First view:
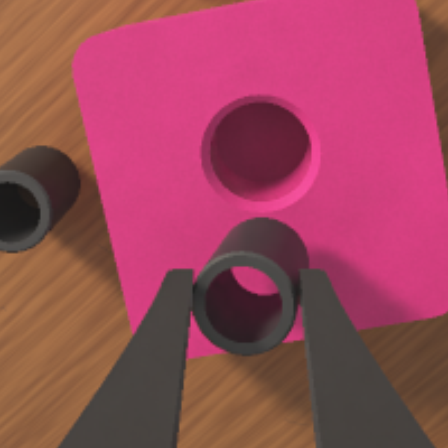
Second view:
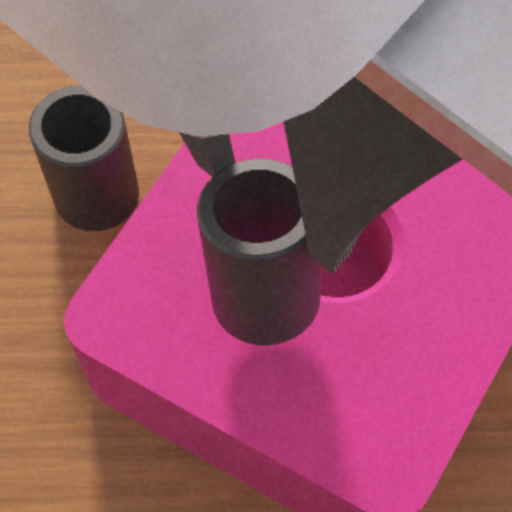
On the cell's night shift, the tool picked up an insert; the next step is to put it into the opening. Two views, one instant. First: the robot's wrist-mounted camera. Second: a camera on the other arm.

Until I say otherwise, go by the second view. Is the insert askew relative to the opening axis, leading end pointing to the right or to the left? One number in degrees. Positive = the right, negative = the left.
3

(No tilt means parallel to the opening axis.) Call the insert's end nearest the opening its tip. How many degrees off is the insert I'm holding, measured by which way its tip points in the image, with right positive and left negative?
3°
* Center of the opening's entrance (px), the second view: (336, 240)
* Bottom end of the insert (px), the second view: (266, 298)
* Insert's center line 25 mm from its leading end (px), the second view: (259, 220)

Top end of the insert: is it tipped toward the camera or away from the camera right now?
away

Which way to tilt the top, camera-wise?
Toward the camera.
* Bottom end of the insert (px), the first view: (263, 262)
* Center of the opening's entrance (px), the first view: (260, 154)
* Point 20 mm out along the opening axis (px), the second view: (342, 189)
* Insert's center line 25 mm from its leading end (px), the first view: (246, 298)

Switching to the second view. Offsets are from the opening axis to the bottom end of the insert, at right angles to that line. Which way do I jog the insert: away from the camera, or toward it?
away
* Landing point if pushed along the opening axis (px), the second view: (265, 319)
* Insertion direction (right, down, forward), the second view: [-0.02, 0.37, 0.93]
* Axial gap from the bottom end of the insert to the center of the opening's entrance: 10 mm
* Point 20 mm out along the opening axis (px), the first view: (258, 174)
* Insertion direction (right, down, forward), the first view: [0.04, -0.16, 0.99]
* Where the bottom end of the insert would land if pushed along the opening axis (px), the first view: (264, 248)
